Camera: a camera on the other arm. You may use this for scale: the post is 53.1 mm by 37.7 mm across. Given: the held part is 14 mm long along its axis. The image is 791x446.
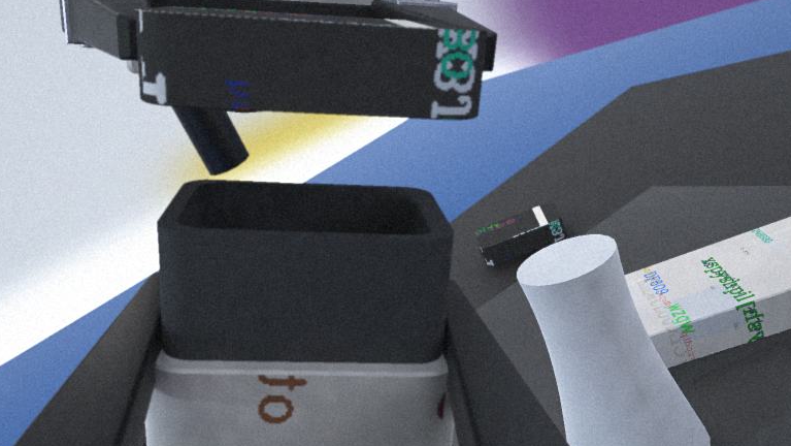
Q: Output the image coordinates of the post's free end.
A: (308, 206)
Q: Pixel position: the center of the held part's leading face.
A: (313, 97)
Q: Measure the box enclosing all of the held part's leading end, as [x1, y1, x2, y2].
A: [130, 77, 486, 122]
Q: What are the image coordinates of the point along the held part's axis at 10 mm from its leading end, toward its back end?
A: (314, 41)
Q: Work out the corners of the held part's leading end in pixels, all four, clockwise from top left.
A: (130, 105), (177, 77), (444, 91), (486, 122)
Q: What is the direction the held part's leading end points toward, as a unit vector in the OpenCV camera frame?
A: [-0.06, 0.94, 0.35]
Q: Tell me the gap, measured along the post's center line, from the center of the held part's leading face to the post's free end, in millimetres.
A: 21 mm
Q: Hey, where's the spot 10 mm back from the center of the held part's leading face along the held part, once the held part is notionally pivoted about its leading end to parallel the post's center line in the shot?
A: (314, 41)
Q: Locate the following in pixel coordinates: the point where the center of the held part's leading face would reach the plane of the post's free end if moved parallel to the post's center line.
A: (310, 206)
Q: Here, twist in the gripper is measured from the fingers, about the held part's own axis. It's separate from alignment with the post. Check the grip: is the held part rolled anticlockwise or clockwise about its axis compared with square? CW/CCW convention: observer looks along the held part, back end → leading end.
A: clockwise
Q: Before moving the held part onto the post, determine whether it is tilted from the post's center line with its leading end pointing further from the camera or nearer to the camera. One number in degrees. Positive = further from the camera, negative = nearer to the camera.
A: 0
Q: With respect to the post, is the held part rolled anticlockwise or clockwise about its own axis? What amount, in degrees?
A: 0°
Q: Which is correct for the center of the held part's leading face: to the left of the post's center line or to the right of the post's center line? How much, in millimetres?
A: 0 mm
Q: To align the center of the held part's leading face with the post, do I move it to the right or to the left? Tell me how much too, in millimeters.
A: 0 mm
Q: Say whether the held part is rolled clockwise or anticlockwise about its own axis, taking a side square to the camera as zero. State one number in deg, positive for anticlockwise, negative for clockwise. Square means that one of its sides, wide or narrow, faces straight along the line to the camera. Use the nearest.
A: 0
